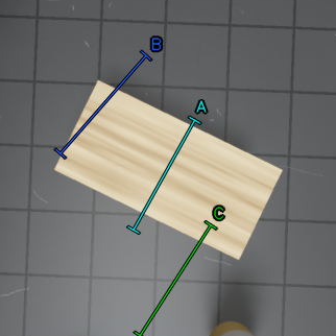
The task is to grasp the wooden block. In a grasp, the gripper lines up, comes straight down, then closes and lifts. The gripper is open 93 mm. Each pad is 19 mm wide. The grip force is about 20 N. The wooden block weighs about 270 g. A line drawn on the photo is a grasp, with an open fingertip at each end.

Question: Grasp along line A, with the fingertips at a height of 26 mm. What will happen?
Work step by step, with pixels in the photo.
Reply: Open fingertips: (133, 229) and (194, 120)
Way in: clear.
The fingers overlap it by 31 mm from their tips.
Width at the pads: 62 mm
Once gripped, the pads press on it head-on.
Weight: about 270 g
Center of mass: (164, 174), 1 mm horizontally from the middle of where it's gripped
The pads can hold that.
Answer: It's held firmly, and lifts cleanly.
